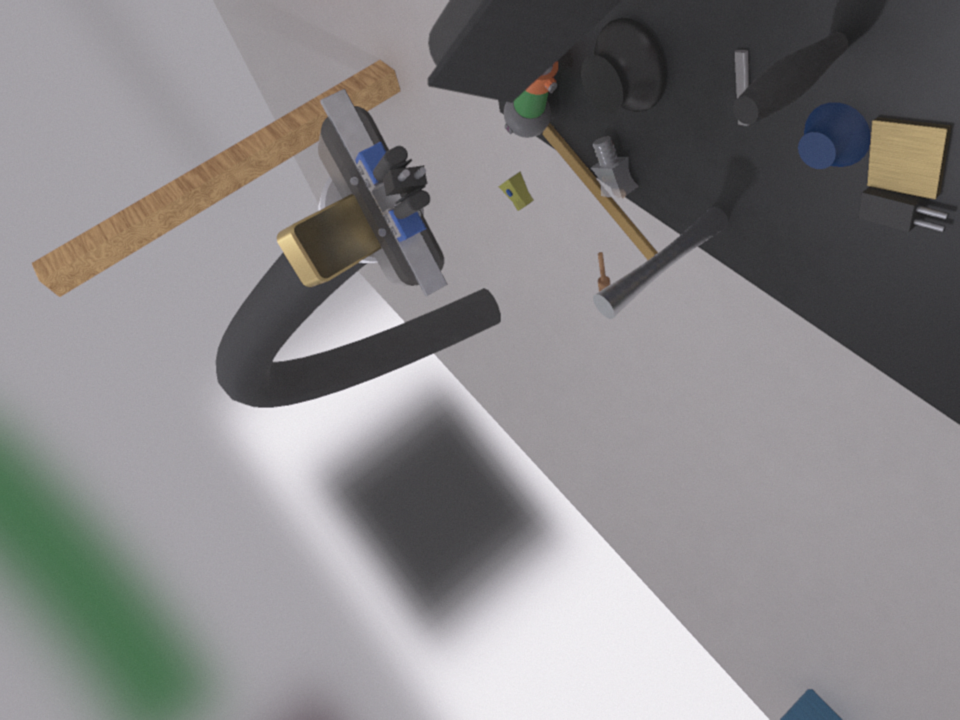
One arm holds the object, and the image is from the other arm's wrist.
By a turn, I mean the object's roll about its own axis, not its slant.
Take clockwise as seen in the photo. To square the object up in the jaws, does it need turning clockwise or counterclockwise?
counterclockwise
